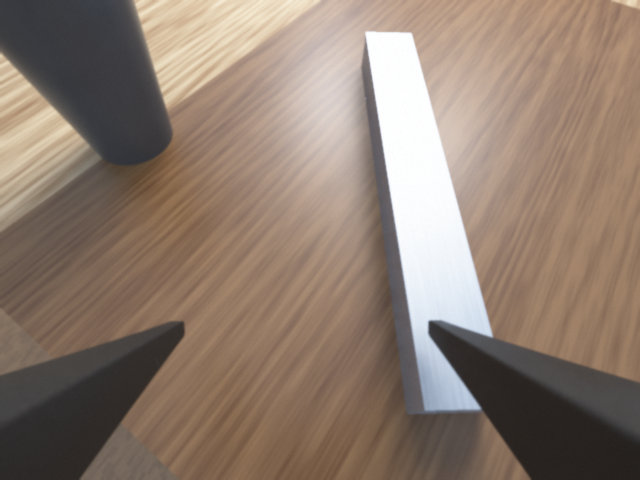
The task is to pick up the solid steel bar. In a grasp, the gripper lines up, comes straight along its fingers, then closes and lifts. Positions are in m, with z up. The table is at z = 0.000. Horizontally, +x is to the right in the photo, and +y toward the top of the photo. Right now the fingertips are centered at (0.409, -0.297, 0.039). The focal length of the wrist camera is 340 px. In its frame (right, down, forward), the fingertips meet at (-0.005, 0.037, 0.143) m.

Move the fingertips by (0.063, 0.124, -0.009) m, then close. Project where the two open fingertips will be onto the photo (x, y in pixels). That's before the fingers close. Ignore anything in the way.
(330, 134) and (491, 137)

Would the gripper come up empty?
Yes.
